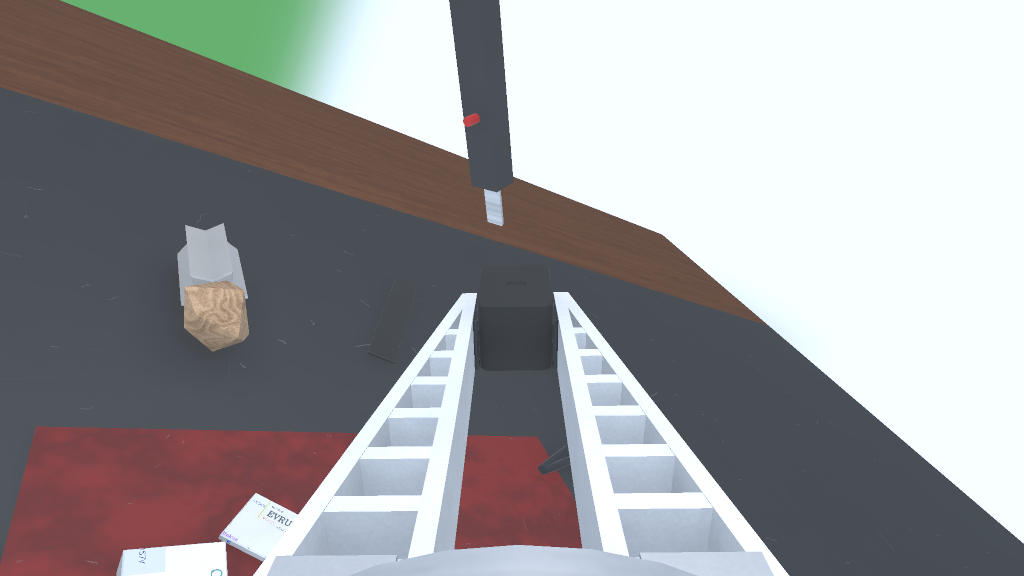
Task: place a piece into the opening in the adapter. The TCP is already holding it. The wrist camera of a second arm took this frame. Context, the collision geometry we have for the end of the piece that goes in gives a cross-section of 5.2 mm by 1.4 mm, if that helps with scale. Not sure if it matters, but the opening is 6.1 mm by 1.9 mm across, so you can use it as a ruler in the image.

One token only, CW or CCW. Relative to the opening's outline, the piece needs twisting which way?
CCW

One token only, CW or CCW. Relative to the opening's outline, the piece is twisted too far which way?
CW

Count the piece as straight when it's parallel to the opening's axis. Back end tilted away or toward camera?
toward

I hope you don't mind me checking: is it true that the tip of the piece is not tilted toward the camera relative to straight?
Yes

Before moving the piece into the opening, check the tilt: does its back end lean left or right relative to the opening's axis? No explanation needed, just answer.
Left

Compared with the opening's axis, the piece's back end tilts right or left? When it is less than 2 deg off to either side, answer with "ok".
Left

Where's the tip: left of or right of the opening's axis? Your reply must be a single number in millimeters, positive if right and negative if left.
-5.3

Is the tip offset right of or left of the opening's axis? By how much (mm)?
Left, 5.3 mm

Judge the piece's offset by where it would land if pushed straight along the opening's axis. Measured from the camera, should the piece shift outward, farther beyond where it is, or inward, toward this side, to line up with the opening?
Outward

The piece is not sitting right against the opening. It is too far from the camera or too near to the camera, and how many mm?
Too near to the camera, by 3.4 mm.

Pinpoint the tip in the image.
(496, 223)

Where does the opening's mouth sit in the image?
(516, 282)

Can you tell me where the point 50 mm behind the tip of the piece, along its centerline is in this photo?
(476, 22)

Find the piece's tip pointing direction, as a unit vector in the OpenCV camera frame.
[0.07, 0.83, 0.56]

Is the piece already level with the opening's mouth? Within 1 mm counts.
No

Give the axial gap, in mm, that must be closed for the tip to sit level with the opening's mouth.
20.5 mm

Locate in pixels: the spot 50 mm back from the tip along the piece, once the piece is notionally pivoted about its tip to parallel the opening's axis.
(490, 19)

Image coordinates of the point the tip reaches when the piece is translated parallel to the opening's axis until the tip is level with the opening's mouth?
(498, 288)
